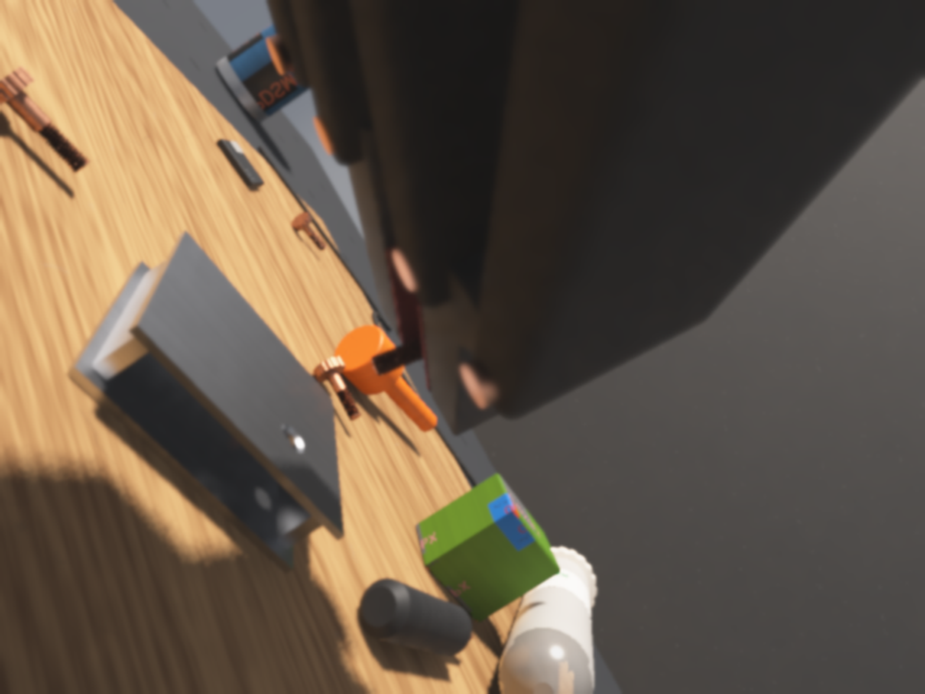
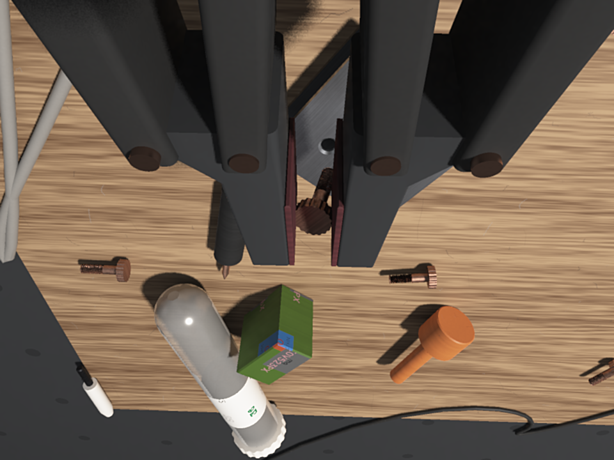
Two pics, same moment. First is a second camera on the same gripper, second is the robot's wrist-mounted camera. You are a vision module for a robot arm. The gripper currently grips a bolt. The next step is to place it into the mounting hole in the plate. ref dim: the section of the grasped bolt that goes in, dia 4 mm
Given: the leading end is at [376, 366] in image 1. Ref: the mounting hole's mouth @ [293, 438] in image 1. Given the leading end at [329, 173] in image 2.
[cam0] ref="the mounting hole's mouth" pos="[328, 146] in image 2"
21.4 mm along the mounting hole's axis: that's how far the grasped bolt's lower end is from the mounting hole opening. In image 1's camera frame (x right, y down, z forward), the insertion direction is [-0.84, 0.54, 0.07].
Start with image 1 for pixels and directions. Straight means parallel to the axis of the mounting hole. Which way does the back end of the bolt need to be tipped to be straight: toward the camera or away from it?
The back end needs to be tipped away from the camera.

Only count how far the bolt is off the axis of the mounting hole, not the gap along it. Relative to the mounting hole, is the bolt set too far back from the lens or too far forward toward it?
Too far forward toward the lens, 6.2 mm.

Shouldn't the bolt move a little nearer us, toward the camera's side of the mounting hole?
No

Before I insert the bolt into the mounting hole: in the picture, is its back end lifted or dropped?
Dropped

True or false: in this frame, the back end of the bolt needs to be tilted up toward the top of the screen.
True
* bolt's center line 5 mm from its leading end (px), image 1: [402, 355]
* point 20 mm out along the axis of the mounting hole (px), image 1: [383, 379]
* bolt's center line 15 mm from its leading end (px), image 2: [315, 210]
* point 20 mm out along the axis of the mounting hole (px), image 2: [329, 189]
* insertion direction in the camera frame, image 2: [0.02, -0.71, 0.70]
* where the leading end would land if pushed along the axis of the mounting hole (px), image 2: [328, 127]
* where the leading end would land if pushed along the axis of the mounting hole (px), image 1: [275, 432]
